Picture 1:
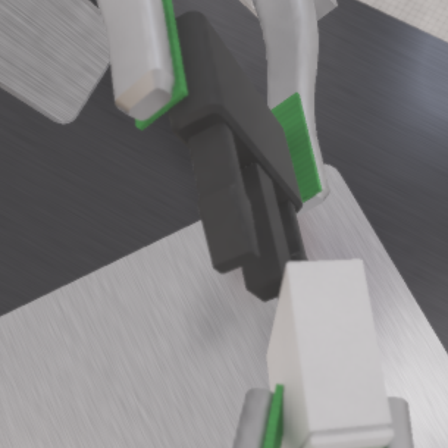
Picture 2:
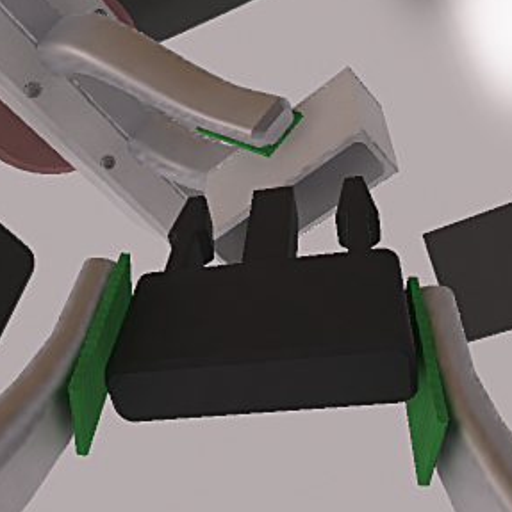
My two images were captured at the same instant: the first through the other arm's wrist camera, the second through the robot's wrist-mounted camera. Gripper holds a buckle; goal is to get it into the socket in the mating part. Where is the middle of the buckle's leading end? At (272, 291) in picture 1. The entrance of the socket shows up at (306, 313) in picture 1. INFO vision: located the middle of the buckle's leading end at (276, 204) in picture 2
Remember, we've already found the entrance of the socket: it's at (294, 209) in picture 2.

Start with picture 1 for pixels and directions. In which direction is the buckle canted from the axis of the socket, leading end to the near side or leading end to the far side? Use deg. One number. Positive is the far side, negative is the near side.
1

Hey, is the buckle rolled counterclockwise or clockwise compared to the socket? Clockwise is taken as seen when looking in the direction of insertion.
clockwise

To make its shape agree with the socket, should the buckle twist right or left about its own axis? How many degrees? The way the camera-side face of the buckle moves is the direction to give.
right, 30°

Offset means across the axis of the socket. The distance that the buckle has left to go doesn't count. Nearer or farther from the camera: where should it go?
farther

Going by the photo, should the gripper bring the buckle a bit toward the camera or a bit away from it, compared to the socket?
A bit away from the camera, 0.7 mm.

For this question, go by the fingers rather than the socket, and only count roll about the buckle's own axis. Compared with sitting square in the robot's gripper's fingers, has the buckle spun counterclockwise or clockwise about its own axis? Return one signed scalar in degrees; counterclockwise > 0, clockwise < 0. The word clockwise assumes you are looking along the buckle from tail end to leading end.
13

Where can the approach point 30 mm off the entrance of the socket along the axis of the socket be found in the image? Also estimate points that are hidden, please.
(286, 177)

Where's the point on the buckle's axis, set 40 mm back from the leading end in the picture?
(233, 118)

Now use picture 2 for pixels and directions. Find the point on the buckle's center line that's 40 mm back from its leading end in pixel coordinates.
(261, 346)

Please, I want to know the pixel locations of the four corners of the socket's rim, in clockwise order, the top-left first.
(207, 245), (360, 138), (388, 171), (237, 272)

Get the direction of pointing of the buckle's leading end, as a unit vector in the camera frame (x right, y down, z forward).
[0.08, -0.53, 0.85]

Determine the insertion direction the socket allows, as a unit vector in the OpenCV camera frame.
[0.03, -0.58, 0.81]

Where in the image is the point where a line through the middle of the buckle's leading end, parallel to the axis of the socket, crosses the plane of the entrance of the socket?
(276, 189)

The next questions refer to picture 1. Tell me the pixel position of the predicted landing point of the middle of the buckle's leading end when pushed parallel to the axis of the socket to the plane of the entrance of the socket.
(276, 316)
